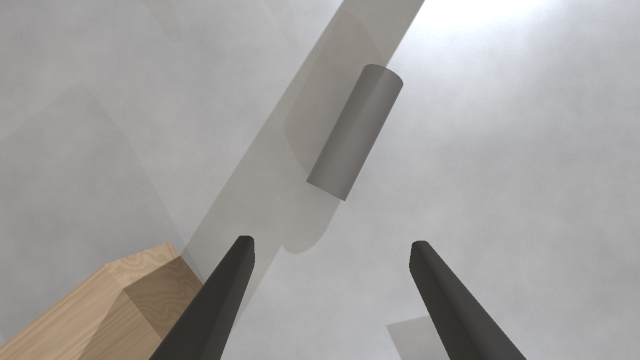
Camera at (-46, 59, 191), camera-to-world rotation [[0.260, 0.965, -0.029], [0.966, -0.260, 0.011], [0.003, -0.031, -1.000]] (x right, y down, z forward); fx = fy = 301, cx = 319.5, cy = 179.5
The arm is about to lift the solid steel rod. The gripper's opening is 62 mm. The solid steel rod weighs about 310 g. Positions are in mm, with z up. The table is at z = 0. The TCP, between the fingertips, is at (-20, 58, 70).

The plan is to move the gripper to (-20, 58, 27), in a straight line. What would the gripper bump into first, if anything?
Nothing

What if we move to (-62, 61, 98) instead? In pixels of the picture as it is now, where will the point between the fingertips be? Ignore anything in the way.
(312, 137)

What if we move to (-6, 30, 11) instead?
(289, 268)
